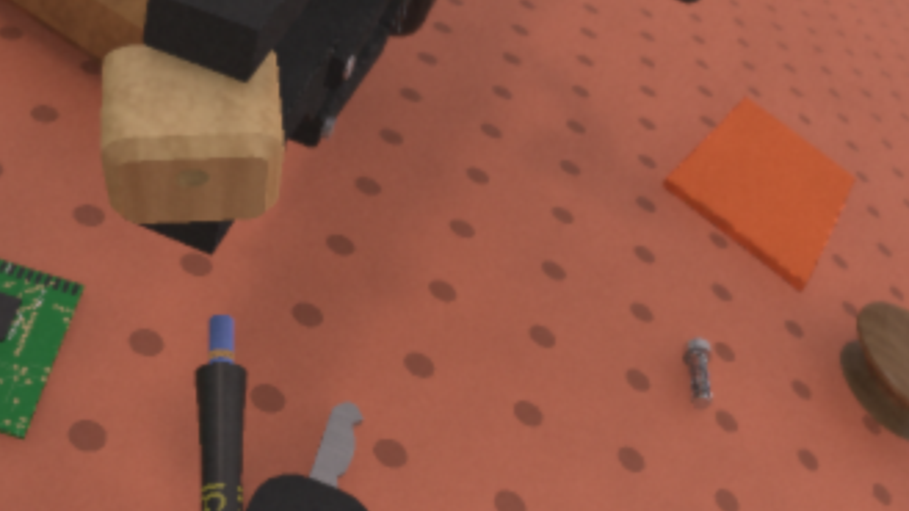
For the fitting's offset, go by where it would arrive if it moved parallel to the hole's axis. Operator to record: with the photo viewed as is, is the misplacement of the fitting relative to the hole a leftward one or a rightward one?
Rightward
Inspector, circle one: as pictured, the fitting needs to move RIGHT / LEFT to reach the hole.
Left
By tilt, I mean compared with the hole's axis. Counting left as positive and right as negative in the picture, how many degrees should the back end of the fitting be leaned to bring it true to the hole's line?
-3°
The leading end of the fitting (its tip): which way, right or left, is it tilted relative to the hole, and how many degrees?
Right, 3°
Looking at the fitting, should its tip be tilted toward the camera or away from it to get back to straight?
toward
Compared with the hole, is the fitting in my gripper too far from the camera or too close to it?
It's too far from the camera.
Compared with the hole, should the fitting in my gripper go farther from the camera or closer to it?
It should go closer to the camera.
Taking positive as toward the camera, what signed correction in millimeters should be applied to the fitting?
+32.9 mm
